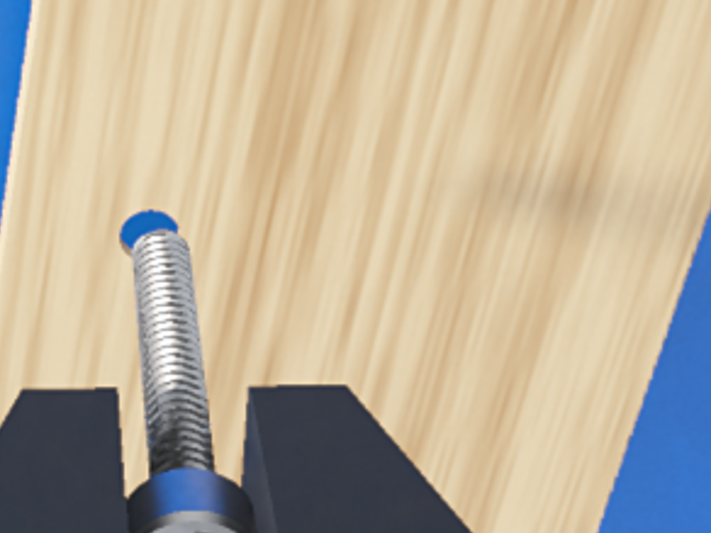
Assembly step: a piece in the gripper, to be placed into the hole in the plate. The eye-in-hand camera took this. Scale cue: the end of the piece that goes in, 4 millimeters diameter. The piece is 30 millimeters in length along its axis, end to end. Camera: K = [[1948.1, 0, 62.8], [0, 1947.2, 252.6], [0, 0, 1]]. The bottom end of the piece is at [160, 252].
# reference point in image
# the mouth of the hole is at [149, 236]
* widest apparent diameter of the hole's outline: 61 px
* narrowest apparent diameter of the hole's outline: 53 px
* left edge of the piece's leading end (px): [132, 255]
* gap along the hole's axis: 14.5 mm
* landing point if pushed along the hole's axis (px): [147, 154]
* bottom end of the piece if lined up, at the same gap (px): [163, 340]

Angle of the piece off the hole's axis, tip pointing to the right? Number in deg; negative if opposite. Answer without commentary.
+1

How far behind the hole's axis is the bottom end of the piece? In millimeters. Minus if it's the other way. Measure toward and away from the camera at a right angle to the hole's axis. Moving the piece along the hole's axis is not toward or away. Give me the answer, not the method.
-7.0

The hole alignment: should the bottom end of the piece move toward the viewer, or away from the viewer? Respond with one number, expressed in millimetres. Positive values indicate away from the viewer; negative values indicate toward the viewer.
+7.0

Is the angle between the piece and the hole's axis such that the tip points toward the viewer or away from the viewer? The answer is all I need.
toward
